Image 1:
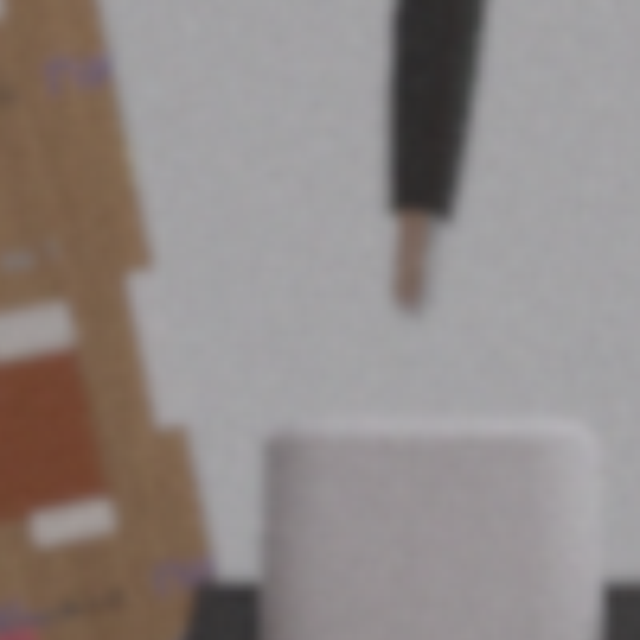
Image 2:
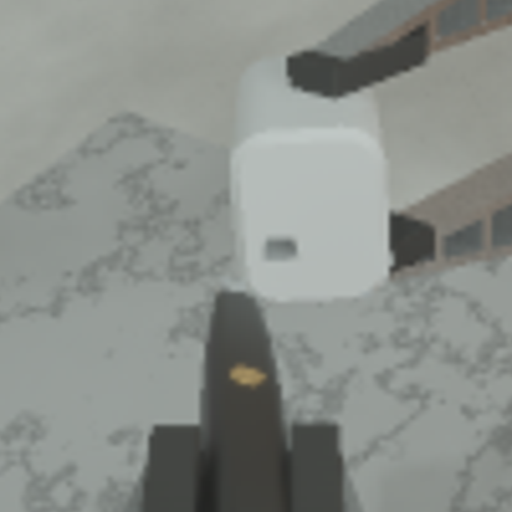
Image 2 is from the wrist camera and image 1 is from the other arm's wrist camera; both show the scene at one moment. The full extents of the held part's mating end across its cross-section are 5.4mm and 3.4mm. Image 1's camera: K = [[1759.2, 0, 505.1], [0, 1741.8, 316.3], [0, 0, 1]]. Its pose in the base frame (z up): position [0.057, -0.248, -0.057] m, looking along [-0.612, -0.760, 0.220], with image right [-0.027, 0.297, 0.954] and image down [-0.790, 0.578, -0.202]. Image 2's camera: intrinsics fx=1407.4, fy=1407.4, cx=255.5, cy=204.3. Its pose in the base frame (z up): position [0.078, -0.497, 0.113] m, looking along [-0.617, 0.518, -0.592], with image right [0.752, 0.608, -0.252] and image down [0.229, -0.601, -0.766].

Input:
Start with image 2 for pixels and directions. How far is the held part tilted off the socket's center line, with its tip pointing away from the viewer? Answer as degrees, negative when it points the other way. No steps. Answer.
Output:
5

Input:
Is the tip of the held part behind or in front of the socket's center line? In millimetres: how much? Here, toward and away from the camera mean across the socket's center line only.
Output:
In front, 0.6 mm

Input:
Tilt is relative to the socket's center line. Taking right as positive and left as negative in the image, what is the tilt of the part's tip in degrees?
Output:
-3°

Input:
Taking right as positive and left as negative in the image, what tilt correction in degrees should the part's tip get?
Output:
3°

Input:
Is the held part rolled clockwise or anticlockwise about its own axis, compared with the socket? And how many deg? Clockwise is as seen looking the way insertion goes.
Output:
Can't tell exactly from this view: probably between 24 degrees clockwise and 13 degrees anticlockwise. A closer look or another angle would help.
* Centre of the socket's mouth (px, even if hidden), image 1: (392, 442)
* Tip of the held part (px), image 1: (412, 319)
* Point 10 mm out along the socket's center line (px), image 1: (393, 346)
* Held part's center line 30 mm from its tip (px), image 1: (436, 49)
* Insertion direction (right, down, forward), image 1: [0.00, 0.98, -0.21]
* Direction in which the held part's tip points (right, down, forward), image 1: [-0.08, 0.99, -0.14]
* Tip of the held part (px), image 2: (232, 283)
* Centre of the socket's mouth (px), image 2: (280, 249)
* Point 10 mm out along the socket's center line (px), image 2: (280, 276)
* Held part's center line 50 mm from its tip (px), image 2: (242, 433)
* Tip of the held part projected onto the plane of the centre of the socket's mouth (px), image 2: (235, 244)
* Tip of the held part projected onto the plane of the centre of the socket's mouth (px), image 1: (410, 452)

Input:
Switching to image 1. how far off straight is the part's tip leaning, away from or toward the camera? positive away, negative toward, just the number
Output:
+4°

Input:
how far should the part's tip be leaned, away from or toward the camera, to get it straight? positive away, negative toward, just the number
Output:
-4°
